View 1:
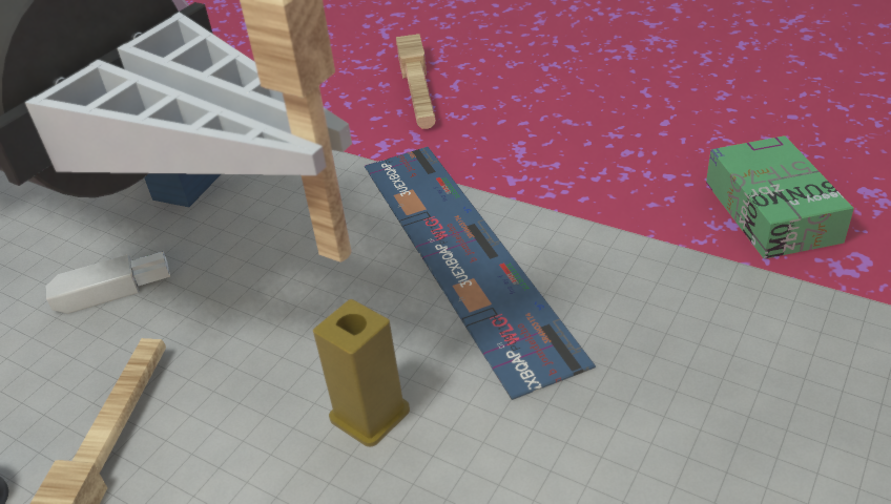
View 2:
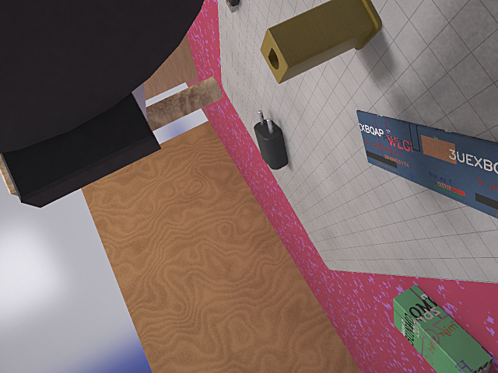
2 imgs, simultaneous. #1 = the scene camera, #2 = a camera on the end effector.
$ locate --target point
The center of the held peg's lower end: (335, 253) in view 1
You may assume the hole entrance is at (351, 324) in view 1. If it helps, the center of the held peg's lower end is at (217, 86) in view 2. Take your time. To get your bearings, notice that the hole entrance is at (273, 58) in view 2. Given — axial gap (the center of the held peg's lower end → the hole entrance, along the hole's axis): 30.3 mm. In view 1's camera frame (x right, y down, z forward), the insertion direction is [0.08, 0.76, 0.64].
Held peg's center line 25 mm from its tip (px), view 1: (322, 192)
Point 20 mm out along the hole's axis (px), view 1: (342, 282)
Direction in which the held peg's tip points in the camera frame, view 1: [0.08, 0.76, 0.64]
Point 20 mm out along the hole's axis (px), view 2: (235, 76)
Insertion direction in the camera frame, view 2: [0.87, -0.46, 0.15]
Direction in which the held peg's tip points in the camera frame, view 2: [0.87, -0.46, 0.15]
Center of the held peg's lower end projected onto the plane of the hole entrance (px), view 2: (275, 59)
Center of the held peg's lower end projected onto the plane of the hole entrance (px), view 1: (349, 318)
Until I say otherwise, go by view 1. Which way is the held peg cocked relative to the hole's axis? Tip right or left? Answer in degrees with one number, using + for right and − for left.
0
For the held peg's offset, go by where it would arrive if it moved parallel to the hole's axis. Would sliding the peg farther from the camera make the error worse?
Yes
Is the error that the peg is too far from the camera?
Yes
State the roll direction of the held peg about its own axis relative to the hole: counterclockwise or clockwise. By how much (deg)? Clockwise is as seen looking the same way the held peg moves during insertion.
9° counterclockwise
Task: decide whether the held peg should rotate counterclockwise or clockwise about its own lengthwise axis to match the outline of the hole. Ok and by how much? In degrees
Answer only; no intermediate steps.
9° clockwise
